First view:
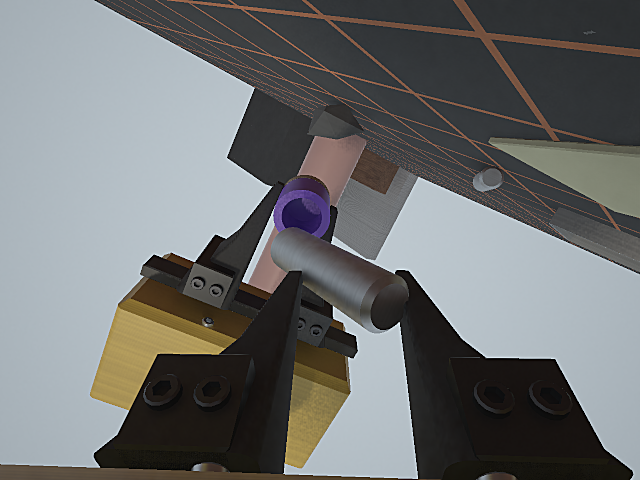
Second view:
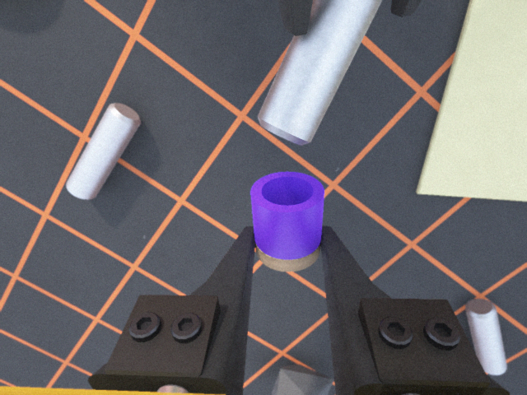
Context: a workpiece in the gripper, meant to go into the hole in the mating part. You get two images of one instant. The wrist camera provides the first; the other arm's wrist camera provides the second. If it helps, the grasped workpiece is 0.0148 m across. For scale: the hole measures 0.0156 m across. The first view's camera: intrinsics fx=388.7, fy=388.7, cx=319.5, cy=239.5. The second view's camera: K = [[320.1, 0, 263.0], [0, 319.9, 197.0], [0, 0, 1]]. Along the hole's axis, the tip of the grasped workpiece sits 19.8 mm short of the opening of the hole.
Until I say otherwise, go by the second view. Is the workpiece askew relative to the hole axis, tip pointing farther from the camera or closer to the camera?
Closer

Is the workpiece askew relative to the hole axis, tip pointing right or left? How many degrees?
Left, 27°

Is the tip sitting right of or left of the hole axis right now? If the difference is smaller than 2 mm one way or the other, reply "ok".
ok

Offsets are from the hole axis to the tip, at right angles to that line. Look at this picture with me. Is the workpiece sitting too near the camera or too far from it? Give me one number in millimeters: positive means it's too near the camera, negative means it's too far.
+4.7 mm
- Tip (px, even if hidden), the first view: (288, 247)
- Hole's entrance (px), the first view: (301, 217)
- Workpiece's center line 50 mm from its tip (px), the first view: (384, 303)
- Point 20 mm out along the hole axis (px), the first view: (297, 237)
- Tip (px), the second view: (281, 135)
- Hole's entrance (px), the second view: (287, 190)
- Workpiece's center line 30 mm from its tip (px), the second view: (338, 15)
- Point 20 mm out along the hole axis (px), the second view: (286, 127)
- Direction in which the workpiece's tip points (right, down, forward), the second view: [-0.42, 0.87, 0.26]
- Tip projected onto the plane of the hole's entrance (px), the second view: (282, 199)
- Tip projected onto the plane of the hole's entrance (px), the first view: (293, 226)

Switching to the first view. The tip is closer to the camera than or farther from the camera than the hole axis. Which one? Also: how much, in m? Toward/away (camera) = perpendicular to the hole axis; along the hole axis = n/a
Farther, 0.0043 m

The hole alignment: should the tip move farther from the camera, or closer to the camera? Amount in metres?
Closer, 0.0043 m
